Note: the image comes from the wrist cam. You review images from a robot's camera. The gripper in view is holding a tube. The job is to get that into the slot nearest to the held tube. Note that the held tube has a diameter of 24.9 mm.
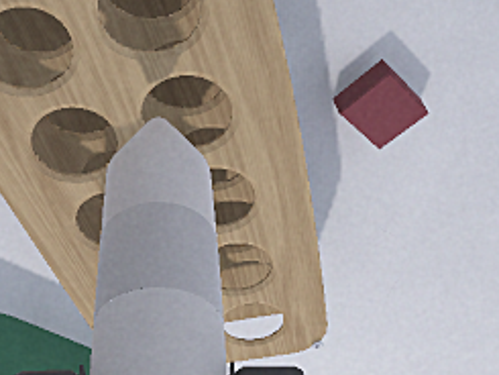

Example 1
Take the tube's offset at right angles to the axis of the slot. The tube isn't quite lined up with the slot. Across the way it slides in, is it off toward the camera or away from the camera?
toward
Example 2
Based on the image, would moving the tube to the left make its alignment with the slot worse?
Yes
